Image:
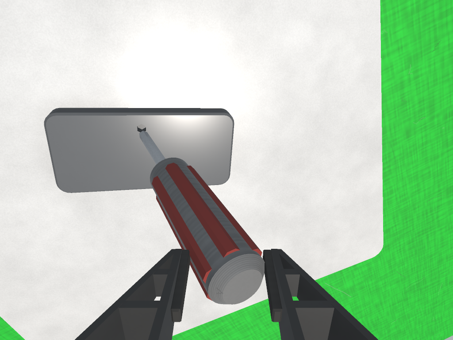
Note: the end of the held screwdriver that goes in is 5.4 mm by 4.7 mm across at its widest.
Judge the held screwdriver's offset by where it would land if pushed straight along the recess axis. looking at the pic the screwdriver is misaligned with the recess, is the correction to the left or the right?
to the left
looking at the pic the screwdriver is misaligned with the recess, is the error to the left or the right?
to the right
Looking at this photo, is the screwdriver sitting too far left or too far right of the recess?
It's sitting too far right.
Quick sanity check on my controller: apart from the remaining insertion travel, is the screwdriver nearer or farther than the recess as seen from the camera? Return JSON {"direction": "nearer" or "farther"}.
{"direction": "farther"}
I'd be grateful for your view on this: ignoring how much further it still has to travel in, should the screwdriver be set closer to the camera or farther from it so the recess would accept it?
closer
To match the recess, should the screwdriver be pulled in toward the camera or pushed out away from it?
Pulled in
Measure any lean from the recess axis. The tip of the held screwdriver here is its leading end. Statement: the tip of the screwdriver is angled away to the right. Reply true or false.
false
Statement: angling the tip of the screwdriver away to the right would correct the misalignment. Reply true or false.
true
